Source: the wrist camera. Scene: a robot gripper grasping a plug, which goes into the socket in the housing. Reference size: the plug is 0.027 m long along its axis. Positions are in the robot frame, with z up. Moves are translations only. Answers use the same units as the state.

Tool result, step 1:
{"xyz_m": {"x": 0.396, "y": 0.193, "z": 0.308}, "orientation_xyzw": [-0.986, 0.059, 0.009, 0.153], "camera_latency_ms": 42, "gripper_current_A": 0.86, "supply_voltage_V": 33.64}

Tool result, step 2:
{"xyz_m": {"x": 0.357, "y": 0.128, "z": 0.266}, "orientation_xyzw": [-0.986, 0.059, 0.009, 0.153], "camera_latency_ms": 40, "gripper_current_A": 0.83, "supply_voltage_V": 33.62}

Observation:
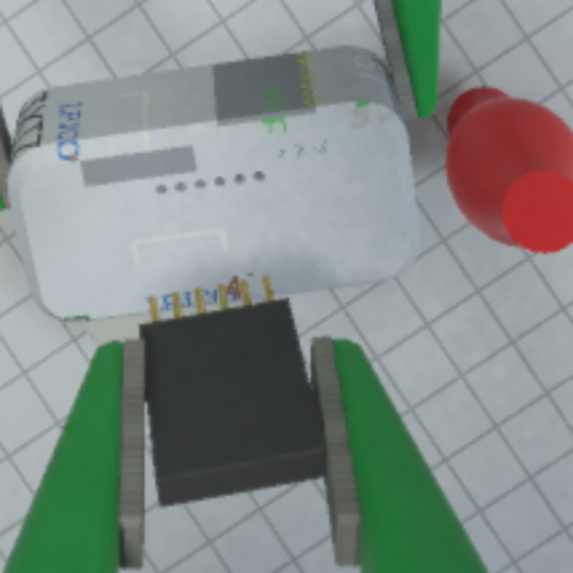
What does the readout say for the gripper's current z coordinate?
0.266 m

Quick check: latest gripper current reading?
0.83 A

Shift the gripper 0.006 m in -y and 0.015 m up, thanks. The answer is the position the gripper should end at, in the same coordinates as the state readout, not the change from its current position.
{"x": 0.357, "y": 0.122, "z": 0.281}

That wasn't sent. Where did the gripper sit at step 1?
{"x": 0.396, "y": 0.193, "z": 0.308}
